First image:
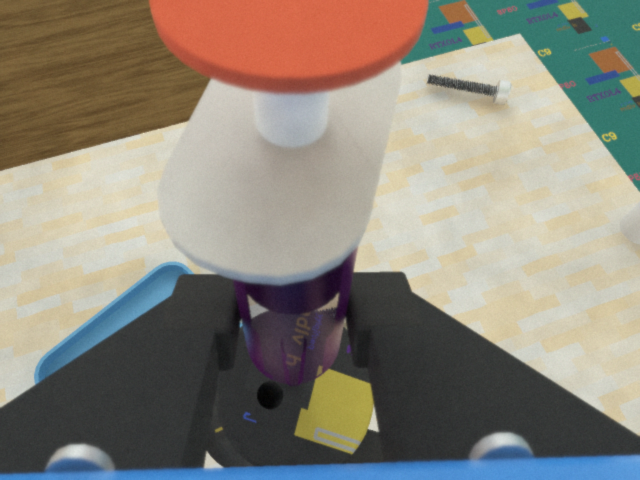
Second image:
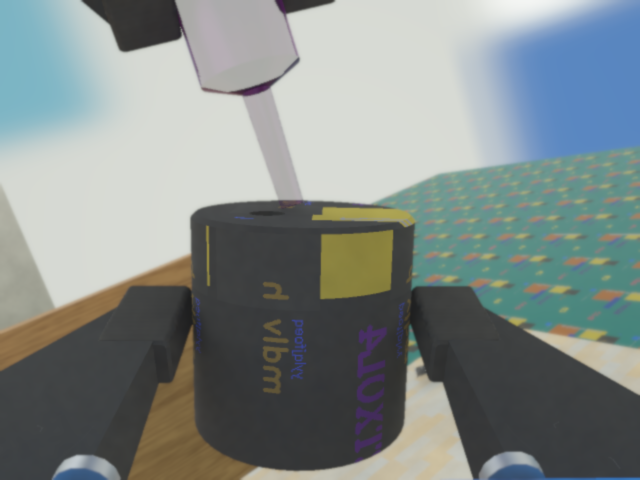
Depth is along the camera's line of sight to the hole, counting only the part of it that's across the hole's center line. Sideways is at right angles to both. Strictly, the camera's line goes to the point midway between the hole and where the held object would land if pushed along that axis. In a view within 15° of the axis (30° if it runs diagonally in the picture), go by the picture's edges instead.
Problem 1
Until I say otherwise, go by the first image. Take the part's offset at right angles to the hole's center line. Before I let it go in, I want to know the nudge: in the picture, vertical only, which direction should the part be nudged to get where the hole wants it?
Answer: Down

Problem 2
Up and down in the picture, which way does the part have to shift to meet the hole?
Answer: Down

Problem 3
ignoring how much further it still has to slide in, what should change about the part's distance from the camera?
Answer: make it closer

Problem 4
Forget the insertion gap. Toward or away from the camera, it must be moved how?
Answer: Toward the camera

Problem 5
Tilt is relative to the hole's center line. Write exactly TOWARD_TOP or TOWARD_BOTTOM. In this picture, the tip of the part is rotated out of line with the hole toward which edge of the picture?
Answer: TOWARD_BOTTOM

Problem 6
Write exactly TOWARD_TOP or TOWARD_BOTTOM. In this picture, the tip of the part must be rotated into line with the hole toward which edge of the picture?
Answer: TOWARD_TOP

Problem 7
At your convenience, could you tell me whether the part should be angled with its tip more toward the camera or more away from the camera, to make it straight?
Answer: Toward
